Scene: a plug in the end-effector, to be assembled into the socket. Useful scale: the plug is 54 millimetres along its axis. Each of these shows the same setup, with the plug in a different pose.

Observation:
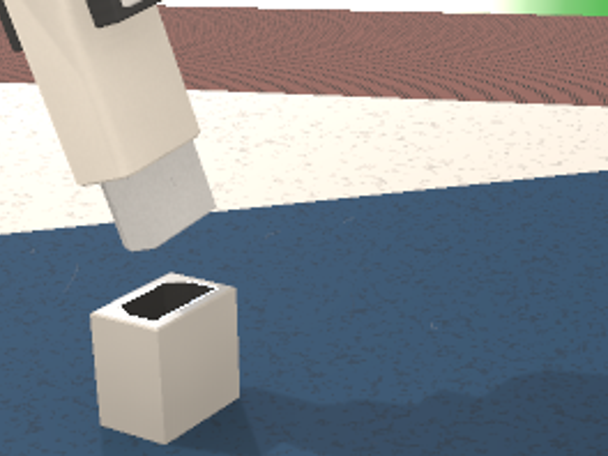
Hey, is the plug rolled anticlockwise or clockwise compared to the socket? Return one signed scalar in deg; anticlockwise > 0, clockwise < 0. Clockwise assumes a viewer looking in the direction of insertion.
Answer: -2
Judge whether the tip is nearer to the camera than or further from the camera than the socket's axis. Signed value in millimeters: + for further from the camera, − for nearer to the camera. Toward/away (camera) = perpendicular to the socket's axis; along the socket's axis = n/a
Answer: 2
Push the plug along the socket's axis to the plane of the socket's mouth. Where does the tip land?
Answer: (170, 295)

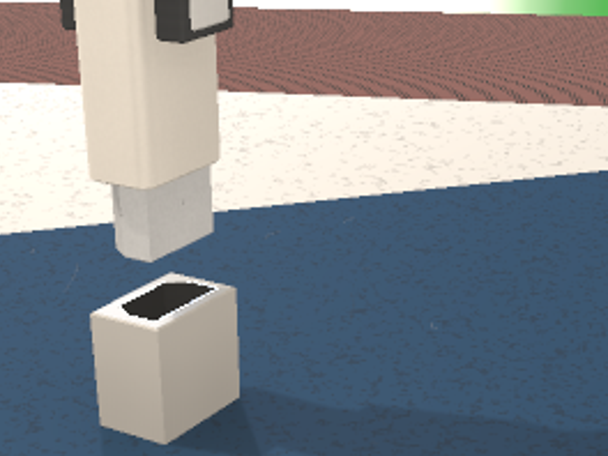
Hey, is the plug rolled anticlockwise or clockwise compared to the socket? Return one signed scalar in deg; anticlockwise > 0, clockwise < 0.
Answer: 0
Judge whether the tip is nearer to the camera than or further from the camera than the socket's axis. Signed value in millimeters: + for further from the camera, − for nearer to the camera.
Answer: 0
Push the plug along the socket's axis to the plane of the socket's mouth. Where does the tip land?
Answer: (164, 299)

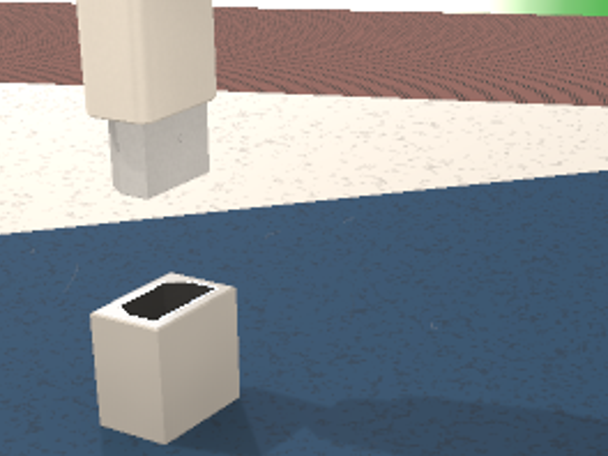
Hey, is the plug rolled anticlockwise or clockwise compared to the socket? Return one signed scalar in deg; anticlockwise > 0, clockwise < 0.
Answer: 1
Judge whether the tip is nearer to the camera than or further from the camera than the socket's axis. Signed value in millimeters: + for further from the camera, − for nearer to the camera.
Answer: 6
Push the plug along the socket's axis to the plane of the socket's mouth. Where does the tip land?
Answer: (164, 287)

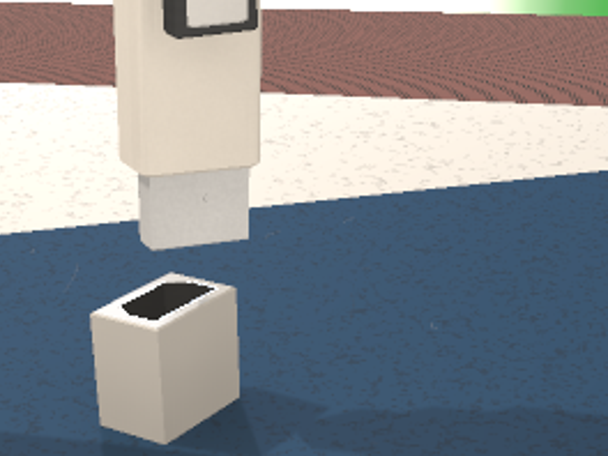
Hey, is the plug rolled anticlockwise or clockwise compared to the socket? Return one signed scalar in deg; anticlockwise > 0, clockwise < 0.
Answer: -32
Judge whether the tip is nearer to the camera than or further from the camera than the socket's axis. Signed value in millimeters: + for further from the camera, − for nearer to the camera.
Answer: 0
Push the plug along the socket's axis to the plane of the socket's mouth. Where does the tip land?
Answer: (193, 297)

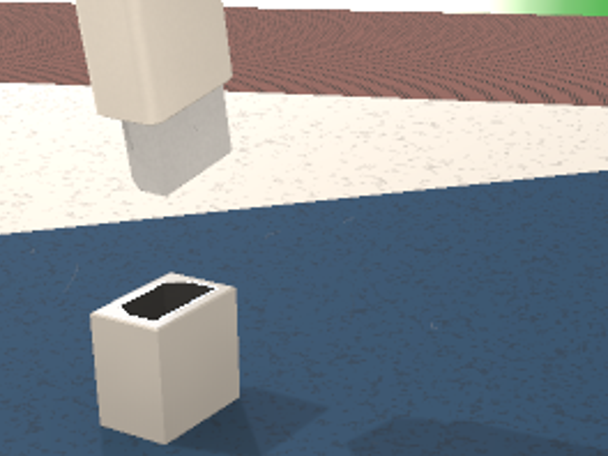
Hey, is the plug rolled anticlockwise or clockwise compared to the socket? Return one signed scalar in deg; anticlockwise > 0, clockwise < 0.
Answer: -2
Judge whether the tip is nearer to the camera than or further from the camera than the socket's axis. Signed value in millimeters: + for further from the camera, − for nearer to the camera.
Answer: -1
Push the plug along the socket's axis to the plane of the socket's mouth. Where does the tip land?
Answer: (185, 300)

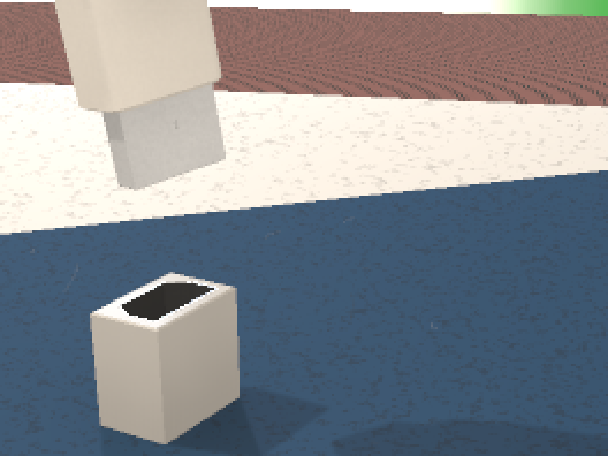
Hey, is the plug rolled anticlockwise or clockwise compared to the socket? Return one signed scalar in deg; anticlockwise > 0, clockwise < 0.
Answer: -21
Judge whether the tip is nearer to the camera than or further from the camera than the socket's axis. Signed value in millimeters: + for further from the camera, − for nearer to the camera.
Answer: -3
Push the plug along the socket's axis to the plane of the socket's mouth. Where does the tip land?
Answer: (175, 303)

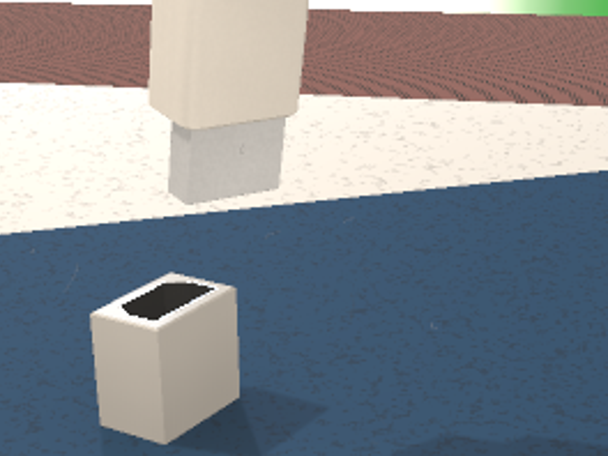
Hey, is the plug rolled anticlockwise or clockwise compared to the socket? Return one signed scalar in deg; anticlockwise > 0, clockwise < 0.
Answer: -22
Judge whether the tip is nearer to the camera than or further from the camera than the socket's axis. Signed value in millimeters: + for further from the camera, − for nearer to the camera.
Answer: -9
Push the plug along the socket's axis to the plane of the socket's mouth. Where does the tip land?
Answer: (222, 314)

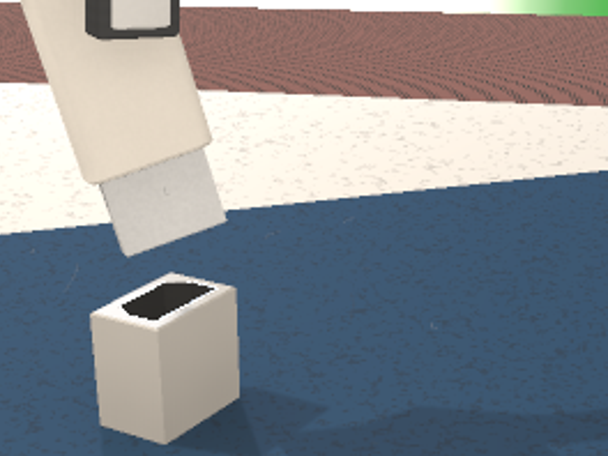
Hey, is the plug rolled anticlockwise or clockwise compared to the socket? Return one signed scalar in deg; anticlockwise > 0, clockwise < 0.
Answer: -42
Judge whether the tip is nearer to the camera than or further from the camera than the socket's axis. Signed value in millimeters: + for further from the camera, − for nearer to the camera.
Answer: -5
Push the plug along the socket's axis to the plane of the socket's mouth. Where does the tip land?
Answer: (177, 308)
